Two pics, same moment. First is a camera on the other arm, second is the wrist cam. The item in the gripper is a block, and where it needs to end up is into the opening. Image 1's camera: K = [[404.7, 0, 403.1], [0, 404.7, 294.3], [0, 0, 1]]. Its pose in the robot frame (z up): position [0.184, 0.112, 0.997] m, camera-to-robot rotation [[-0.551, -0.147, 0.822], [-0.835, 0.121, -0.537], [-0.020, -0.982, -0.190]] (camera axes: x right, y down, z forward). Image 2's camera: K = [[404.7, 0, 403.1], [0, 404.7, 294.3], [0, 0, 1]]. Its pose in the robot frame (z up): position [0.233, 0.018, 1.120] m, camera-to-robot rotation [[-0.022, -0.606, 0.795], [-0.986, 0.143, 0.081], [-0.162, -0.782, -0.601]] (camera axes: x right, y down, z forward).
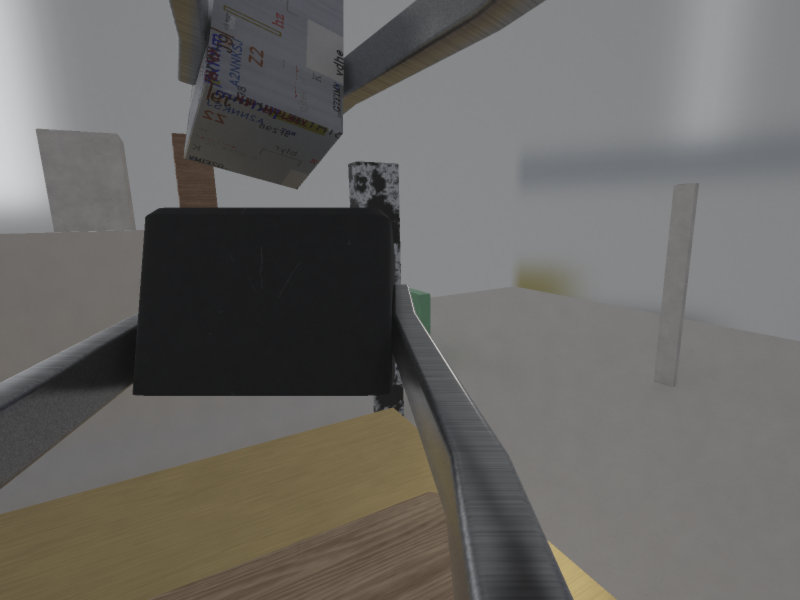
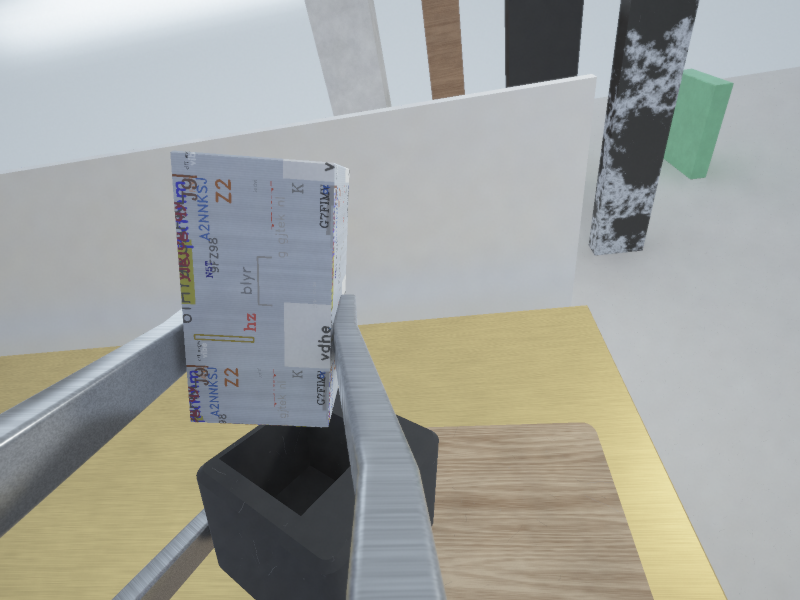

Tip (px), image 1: [260, 147]
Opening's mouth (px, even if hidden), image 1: [271, 234]
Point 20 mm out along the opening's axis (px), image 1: [273, 175]
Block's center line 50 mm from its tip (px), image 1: [268, 23]
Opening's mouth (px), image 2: [302, 447]
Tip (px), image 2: [277, 392]
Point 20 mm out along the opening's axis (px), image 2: [297, 403]
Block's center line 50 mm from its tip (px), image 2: [276, 242]
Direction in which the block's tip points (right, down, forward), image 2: [-0.07, 0.96, 0.26]
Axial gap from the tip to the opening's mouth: 26.9 mm
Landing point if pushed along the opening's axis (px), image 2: [285, 453]
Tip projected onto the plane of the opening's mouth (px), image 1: [256, 229]

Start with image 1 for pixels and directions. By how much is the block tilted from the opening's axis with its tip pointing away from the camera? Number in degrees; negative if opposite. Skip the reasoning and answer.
-9

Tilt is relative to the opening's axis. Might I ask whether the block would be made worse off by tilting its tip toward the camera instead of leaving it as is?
Yes

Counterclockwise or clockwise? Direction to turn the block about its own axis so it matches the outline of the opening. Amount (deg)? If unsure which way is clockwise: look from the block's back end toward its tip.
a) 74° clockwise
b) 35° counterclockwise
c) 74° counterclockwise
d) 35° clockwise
d

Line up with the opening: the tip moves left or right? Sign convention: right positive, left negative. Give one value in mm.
+4.3

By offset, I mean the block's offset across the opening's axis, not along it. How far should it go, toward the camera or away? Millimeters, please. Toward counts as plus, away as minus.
-4.3 mm

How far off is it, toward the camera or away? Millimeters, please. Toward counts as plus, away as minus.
+4.3 mm

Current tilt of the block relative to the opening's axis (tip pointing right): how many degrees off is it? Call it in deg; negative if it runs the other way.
-1

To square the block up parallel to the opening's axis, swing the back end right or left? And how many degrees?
Left, 1°

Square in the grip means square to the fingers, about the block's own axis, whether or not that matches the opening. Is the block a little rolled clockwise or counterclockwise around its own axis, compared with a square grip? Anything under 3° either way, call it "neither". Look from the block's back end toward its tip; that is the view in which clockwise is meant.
neither
